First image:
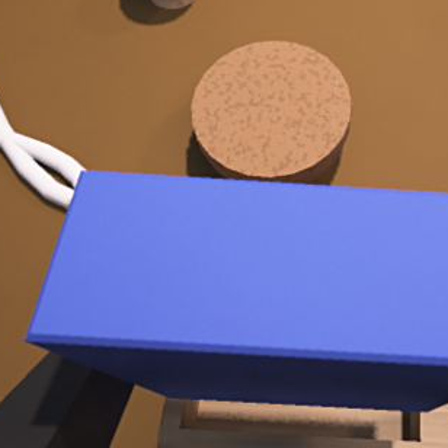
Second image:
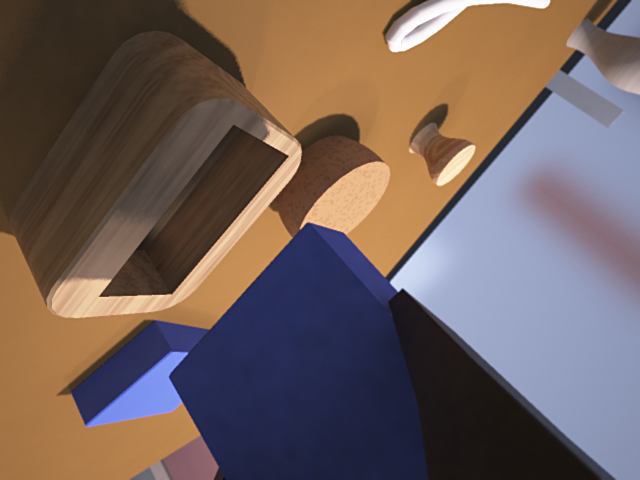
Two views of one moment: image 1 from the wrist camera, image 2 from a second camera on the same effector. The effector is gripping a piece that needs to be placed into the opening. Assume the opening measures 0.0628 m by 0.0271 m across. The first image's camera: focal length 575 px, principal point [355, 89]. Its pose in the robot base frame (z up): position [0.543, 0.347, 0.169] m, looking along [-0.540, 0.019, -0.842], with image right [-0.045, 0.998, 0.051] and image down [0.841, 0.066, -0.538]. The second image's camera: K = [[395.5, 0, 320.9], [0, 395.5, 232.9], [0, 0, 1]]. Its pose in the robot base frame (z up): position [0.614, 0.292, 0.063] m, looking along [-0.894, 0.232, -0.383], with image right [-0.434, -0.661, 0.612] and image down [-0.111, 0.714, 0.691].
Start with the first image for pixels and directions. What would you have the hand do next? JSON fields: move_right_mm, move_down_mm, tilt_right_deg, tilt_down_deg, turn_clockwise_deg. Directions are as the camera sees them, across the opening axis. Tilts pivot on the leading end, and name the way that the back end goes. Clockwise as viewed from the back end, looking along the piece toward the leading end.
{"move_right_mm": -0.1, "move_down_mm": 1.6, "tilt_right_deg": 0, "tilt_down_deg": 0, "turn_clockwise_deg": 0}
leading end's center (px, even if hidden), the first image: [303, 354]
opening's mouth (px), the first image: [305, 377]
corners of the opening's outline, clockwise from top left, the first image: [199, 318], [419, 331], [420, 442], [179, 428]
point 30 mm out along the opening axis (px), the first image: [302, 362]
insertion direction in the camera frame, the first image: [-0.05, 0.54, 0.84]
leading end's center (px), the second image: [256, 300]
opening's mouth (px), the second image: [197, 223]
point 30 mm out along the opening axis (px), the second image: [253, 300]
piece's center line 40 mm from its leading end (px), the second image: [352, 431]
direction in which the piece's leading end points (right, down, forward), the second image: [-0.61, -0.69, 0.38]
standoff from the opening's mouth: 30.1 mm
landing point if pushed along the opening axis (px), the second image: [201, 224]
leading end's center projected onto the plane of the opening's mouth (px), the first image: [306, 371]

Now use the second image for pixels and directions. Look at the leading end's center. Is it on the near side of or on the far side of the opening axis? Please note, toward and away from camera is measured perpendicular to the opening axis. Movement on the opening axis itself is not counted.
far side

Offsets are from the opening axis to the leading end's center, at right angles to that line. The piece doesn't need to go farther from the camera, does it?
No, it doesn't.

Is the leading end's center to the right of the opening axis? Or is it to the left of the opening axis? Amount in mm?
right, 0.7 mm

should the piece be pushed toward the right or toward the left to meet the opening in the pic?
toward the left
